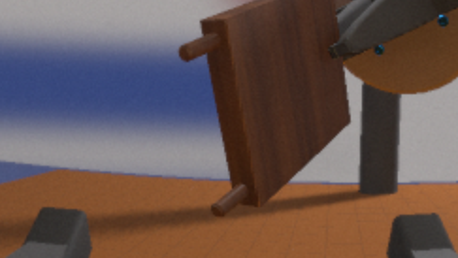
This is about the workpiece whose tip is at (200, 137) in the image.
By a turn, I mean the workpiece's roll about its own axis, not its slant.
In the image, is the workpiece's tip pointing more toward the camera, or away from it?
toward
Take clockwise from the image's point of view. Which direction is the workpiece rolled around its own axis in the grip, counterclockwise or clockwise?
clockwise
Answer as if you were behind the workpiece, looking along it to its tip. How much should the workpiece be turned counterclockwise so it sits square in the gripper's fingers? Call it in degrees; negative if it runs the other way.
-20
